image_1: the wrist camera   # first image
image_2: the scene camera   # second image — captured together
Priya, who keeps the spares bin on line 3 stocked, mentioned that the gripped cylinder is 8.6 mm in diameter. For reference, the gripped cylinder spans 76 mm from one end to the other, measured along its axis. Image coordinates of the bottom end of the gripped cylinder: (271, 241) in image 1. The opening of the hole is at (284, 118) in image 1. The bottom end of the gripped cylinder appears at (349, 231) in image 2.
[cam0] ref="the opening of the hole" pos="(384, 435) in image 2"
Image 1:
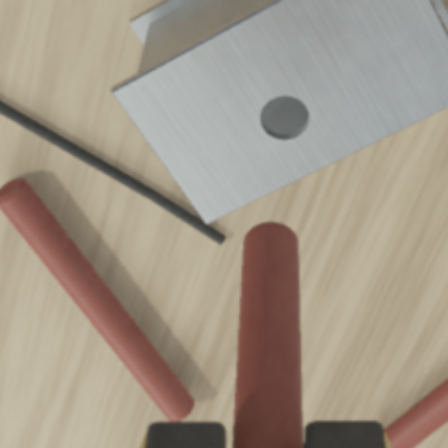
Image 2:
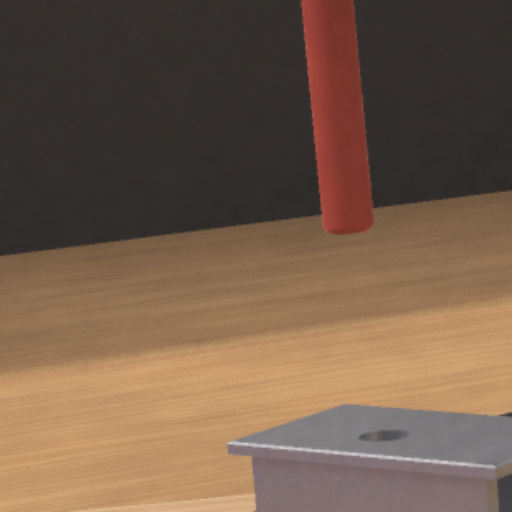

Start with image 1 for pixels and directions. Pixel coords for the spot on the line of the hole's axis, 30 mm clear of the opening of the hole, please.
(287, 208)

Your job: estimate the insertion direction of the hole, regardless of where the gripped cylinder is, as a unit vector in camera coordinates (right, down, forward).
[0.02, -0.57, 0.82]

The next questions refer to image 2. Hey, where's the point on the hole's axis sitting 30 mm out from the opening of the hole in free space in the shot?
(371, 261)

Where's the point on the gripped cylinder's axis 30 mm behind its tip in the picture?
(332, 52)

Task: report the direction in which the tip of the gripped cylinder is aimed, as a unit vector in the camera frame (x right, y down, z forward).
[0.08, 0.98, 0.19]

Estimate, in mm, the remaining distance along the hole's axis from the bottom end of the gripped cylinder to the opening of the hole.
35 mm

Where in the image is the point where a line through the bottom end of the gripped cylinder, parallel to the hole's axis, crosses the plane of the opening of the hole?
(365, 435)

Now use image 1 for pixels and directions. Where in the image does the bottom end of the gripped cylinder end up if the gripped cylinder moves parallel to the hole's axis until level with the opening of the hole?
(270, 130)

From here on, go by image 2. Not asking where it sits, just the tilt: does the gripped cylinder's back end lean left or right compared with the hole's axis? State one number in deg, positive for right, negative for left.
-1

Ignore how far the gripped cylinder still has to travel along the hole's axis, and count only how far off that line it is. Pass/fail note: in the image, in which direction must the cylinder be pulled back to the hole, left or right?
Right

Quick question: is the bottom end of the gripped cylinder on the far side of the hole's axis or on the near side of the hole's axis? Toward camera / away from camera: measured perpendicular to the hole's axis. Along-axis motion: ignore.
Far side

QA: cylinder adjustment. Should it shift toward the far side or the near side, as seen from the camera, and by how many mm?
Near side, 1 mm

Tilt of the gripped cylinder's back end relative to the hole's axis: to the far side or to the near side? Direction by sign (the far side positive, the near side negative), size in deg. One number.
0
